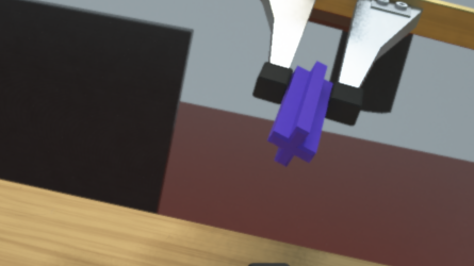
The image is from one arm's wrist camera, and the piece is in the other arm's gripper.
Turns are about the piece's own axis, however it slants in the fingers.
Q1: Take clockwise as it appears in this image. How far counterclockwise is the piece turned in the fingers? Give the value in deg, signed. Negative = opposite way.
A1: -12
